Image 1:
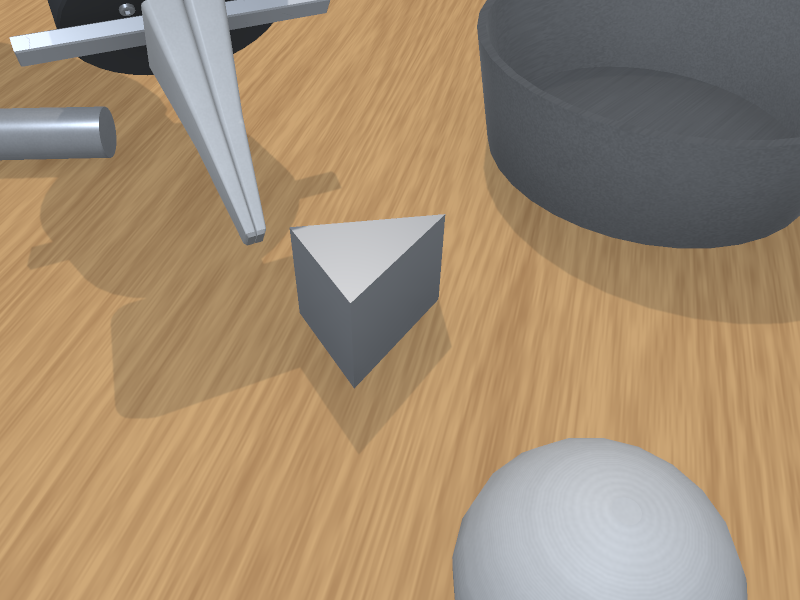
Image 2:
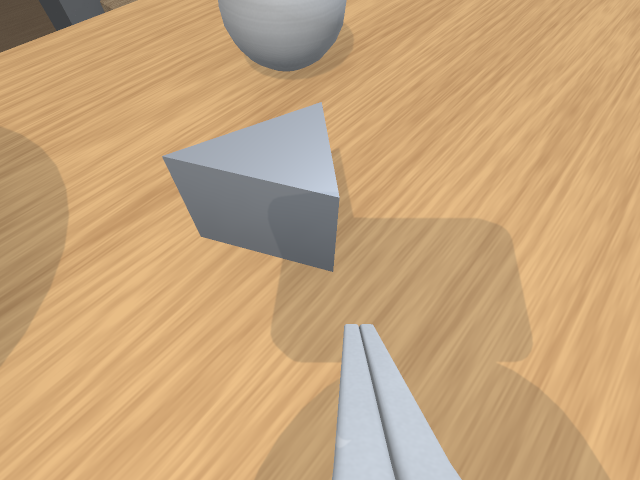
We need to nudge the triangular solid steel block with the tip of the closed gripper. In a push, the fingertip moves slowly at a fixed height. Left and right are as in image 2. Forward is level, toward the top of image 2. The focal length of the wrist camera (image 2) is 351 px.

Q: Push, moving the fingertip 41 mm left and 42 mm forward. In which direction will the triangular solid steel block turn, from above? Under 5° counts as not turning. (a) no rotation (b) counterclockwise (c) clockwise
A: c

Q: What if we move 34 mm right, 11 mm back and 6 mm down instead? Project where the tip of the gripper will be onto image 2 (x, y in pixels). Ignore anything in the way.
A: (494, 394)

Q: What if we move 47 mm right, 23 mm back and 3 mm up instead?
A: (595, 449)
